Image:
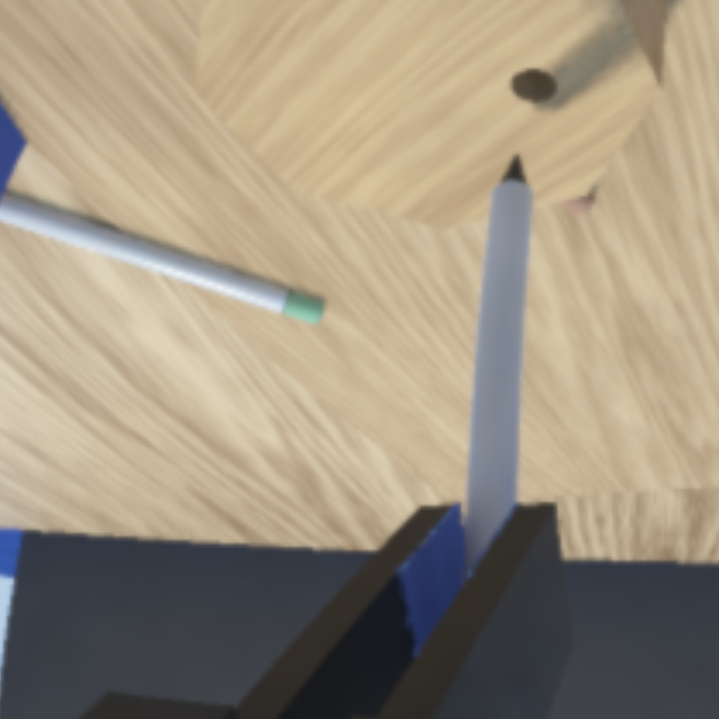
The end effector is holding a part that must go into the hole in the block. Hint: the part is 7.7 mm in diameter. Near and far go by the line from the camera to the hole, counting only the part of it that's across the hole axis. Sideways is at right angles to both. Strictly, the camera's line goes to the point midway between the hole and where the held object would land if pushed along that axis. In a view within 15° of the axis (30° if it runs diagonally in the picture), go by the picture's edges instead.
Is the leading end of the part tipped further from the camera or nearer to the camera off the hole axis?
further

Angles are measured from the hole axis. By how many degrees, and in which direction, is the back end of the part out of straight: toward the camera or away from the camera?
2°, toward the camera

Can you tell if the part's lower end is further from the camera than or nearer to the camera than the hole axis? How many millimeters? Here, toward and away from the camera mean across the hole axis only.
8.9 mm further

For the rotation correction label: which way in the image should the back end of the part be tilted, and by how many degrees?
Left, 3°

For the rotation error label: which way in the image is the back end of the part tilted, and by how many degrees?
Right, 3°

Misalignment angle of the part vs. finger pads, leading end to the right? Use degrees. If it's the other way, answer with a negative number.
-4

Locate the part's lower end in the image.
[517, 155]

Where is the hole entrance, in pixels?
[533, 86]

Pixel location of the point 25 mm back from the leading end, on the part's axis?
[506, 262]

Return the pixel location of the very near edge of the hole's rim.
[537, 69]

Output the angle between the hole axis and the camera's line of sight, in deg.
44

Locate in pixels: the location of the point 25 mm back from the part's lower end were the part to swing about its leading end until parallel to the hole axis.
[498, 264]

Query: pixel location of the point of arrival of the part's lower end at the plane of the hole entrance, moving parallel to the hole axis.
[524, 117]
